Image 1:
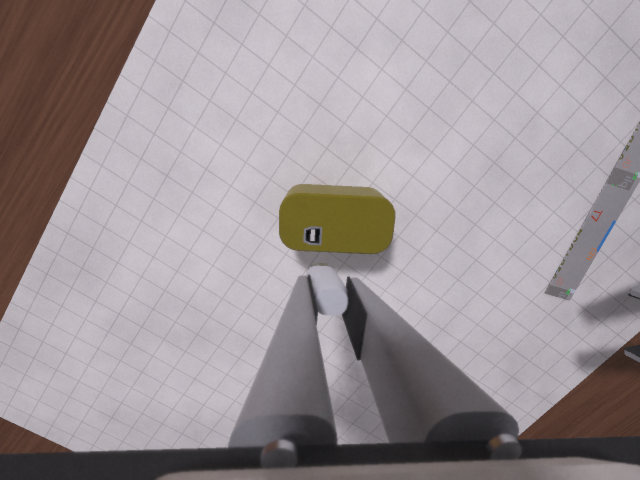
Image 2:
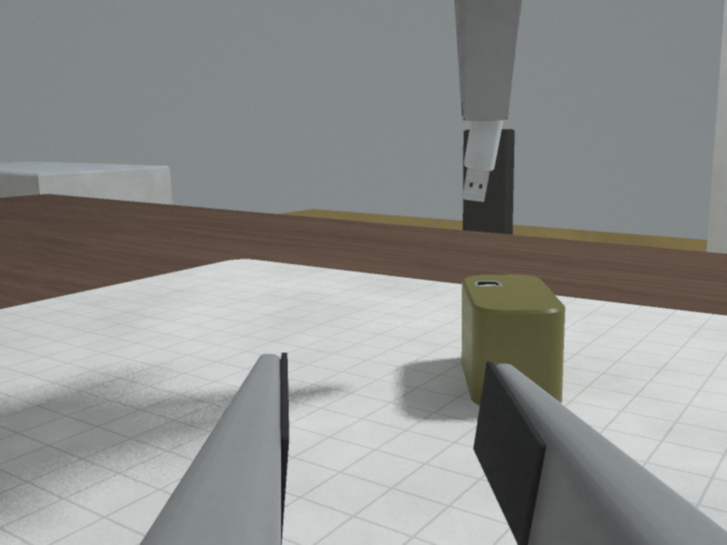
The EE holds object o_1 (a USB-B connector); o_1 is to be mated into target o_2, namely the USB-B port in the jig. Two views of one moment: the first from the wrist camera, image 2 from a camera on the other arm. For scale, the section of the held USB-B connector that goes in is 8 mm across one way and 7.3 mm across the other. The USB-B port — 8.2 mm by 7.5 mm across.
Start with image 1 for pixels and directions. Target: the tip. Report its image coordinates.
x=317, y=271
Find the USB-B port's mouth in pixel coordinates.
x=312, y=235
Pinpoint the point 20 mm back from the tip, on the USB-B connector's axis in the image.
x=323, y=284
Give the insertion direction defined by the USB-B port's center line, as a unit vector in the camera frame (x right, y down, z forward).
[0.00, -0.30, 0.95]
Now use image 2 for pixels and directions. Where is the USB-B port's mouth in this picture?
x=487, y=283
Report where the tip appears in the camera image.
x=472, y=198
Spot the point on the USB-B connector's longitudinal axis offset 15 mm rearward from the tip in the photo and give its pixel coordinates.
x=480, y=159
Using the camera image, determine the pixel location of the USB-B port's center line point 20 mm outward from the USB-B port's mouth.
x=488, y=232
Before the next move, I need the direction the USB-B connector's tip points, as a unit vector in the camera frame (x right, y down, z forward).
[-0.14, 0.94, 0.30]
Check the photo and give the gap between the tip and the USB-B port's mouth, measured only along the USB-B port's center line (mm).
33
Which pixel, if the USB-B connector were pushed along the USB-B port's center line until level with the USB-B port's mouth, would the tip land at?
x=471, y=285
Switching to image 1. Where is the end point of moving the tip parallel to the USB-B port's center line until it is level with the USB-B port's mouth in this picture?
x=318, y=247
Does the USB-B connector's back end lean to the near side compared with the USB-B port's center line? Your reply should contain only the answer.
Yes
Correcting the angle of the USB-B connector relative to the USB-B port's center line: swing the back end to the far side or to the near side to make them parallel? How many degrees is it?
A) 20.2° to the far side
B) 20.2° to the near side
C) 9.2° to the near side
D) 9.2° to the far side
D
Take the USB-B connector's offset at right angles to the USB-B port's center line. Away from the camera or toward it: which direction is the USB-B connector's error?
Away from the camera.
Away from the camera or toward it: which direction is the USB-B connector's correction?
Toward the camera.
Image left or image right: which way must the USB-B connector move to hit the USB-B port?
Image left
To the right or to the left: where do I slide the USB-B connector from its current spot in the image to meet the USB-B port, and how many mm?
To the left, 3 mm
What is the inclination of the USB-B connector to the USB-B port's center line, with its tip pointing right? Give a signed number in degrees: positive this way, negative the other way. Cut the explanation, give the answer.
-6.0
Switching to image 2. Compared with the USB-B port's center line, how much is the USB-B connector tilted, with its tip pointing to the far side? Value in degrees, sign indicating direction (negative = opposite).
+4.9
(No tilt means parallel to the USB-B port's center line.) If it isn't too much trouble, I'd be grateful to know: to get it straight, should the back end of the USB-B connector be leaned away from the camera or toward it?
Away
